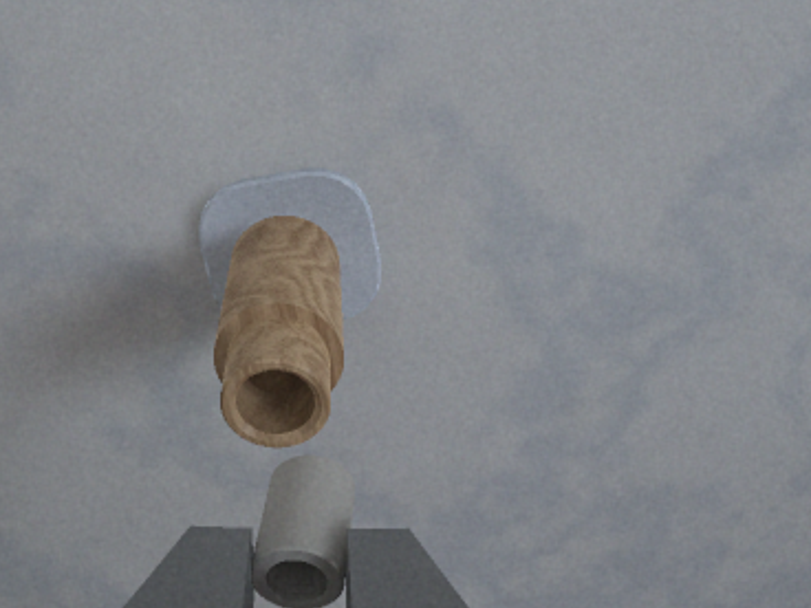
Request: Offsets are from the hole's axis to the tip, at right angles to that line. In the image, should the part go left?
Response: Yes
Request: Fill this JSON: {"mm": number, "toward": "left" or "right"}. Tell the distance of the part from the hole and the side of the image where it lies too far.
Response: {"mm": 5.0, "toward": "right"}
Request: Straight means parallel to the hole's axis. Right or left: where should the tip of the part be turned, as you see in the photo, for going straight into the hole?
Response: left
